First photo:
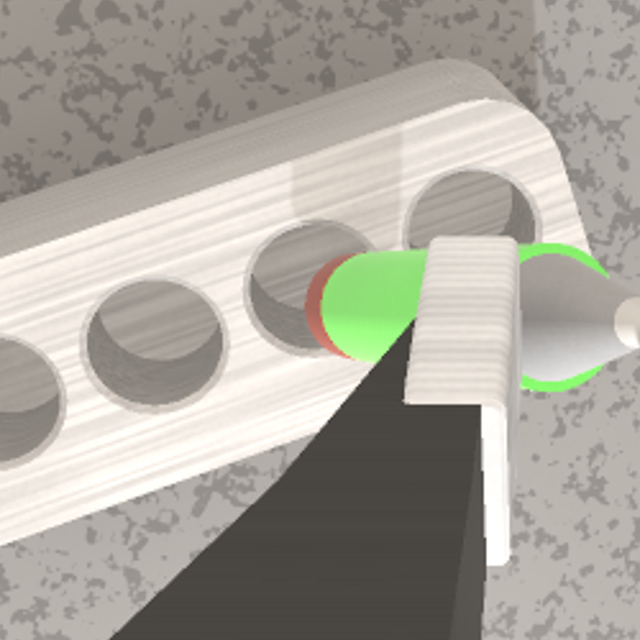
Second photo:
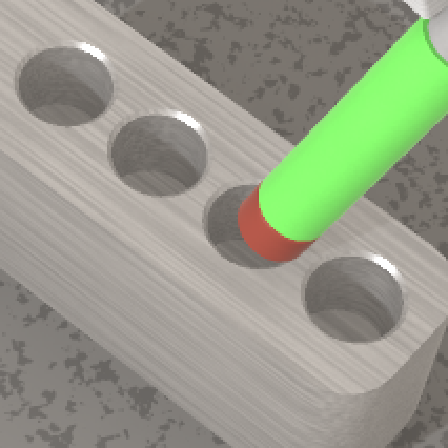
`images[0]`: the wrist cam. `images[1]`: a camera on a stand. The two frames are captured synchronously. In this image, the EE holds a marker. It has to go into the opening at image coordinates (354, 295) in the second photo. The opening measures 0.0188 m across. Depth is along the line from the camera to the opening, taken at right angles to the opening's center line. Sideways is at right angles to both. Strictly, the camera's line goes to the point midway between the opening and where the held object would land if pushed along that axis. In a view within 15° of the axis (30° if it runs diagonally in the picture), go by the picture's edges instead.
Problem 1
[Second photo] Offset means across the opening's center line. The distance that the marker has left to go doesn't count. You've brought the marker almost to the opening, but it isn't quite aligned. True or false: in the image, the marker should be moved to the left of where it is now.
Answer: False
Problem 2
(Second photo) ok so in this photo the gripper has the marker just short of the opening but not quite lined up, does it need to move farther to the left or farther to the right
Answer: farther to the right
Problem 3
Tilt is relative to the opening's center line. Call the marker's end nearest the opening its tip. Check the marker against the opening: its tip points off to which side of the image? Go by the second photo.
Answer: Left
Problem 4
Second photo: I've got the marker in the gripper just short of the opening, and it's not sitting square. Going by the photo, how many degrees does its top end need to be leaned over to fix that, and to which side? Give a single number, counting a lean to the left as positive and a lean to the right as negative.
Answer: 18.8°
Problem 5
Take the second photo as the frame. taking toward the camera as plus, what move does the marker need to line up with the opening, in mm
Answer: +6 mm
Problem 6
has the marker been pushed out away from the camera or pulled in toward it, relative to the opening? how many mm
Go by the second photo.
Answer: pushed out away from the camera, 6 mm
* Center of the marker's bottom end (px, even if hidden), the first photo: (355, 305)
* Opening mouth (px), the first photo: (473, 234)
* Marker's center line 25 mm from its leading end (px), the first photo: (408, 308)
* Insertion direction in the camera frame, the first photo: [-0.21, -0.24, 0.95]
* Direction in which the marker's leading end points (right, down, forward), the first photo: [-0.40, 0.03, 0.91]
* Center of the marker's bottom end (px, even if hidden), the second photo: (271, 229)
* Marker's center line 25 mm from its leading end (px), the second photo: (332, 167)
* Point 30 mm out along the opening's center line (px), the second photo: (380, 212)
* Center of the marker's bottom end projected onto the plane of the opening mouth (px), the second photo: (267, 245)
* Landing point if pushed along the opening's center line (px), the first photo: (352, 294)
